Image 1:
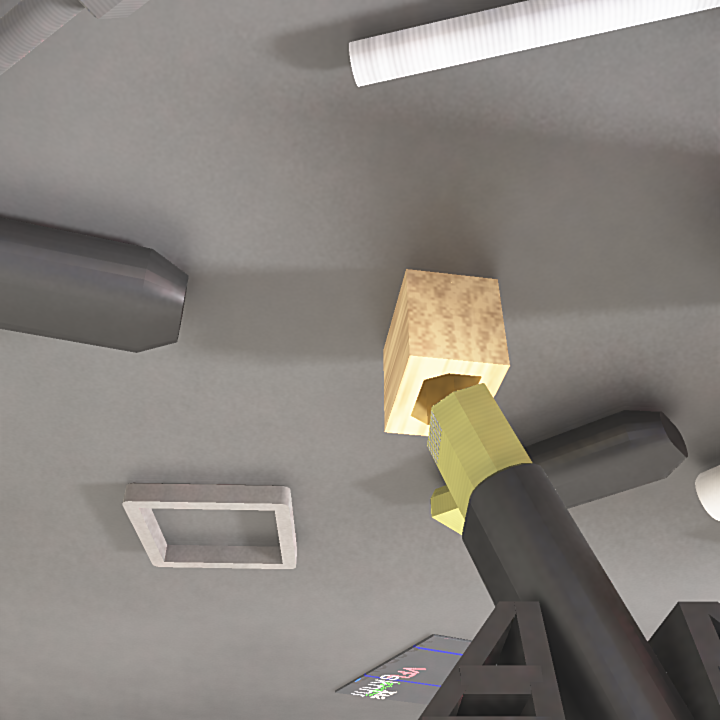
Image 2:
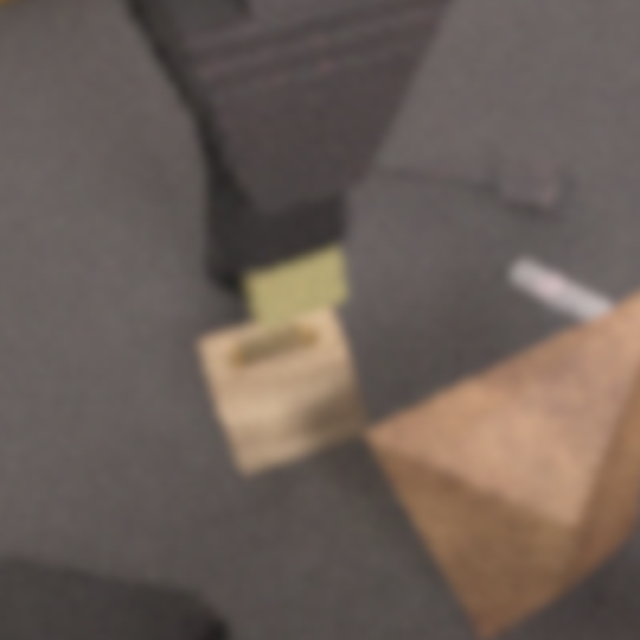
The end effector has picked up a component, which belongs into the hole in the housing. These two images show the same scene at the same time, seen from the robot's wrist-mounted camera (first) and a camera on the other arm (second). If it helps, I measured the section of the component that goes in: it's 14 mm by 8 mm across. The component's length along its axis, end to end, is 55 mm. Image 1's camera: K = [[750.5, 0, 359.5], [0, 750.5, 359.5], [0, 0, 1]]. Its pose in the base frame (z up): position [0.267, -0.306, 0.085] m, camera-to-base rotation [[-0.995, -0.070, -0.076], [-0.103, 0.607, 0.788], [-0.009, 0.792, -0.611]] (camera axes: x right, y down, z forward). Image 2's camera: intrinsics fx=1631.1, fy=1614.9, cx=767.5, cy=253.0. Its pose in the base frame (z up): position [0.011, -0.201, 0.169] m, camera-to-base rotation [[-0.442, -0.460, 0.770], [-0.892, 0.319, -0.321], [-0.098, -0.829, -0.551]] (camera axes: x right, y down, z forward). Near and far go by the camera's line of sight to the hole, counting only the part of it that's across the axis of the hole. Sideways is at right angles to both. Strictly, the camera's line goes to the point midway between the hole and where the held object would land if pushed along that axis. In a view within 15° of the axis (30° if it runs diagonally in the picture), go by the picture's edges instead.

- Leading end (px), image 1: (453, 418)
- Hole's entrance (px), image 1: (443, 400)
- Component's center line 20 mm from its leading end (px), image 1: (517, 535)
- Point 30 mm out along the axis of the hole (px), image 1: (456, 585)
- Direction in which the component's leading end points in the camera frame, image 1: [-0.34, -0.72, 0.60]
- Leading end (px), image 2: (295, 299)
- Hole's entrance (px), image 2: (272, 344)
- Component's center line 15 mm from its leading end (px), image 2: (285, 239)
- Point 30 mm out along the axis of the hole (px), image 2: (220, 189)
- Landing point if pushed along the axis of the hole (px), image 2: (305, 333)
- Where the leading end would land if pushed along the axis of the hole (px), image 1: (450, 380)
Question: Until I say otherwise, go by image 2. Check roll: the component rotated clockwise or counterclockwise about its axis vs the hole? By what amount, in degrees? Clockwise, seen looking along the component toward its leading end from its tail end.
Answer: 8.5° counterclockwise
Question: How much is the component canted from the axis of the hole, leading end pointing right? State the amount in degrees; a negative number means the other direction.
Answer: -5.0
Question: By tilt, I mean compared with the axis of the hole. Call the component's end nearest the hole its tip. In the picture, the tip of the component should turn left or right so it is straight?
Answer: right
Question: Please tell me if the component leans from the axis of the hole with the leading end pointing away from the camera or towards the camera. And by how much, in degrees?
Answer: 20.2° away
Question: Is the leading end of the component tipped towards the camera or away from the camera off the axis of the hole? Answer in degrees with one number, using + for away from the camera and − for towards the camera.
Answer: 20.2
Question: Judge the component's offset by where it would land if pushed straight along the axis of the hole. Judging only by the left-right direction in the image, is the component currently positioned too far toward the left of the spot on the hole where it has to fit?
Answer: No
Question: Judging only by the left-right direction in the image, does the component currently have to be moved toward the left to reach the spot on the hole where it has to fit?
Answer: Yes
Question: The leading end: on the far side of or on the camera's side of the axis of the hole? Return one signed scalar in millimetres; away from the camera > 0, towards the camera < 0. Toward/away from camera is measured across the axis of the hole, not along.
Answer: 0.3
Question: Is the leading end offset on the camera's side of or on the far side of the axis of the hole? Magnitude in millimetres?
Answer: 0.3 mm to the far side
